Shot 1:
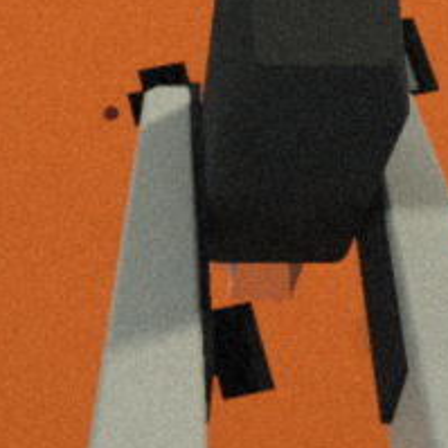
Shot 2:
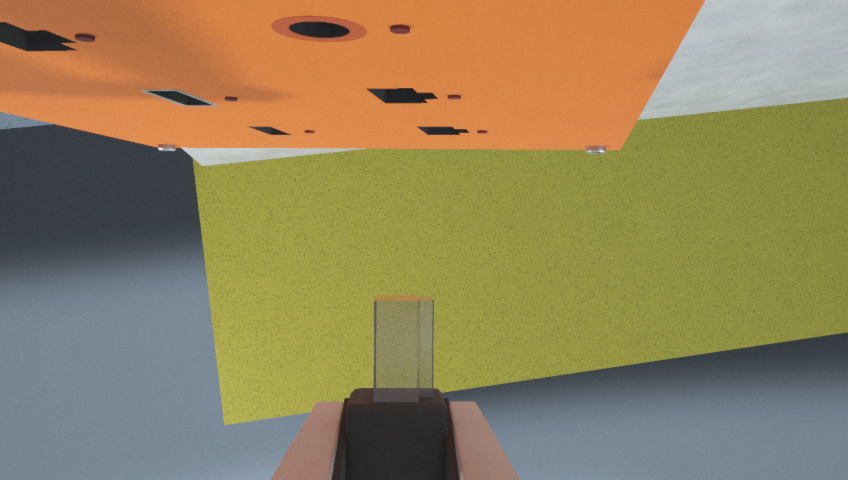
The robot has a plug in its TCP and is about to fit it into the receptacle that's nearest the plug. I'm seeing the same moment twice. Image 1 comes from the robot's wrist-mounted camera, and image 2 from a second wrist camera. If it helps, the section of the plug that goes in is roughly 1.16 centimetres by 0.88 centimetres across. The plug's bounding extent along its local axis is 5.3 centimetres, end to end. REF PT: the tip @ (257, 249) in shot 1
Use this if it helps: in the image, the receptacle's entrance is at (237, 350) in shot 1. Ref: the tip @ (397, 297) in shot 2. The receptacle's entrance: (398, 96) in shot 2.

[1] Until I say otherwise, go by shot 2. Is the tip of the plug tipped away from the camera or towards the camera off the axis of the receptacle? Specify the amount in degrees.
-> Away, 1 degree

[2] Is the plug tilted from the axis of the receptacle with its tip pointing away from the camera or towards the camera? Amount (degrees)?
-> Away, 1 degree

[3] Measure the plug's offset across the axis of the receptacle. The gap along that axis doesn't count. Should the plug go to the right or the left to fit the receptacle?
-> It should go to the left.

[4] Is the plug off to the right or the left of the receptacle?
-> It's off to the right.

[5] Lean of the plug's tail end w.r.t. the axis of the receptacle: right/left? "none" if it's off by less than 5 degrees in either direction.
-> none

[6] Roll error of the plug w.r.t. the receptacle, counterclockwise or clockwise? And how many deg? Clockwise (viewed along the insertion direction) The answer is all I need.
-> Clockwise, 13 degrees

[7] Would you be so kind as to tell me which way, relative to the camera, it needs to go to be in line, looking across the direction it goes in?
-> Toward the camera

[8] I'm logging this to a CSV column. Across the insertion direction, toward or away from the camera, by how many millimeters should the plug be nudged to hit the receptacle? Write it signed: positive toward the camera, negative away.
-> 2.3

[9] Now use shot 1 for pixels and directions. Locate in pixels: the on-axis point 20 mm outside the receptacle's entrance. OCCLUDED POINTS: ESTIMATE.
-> (254, 299)

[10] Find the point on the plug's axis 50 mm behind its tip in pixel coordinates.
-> (315, 28)

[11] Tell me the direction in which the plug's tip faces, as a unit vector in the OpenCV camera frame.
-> [0.00, 0.44, 0.90]

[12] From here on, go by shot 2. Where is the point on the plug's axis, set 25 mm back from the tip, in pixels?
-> (396, 461)

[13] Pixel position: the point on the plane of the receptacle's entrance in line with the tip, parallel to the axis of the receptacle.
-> (402, 99)

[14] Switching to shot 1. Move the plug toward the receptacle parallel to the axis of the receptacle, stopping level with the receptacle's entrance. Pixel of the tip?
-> (231, 332)

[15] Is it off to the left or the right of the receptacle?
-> left

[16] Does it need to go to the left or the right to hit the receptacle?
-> right
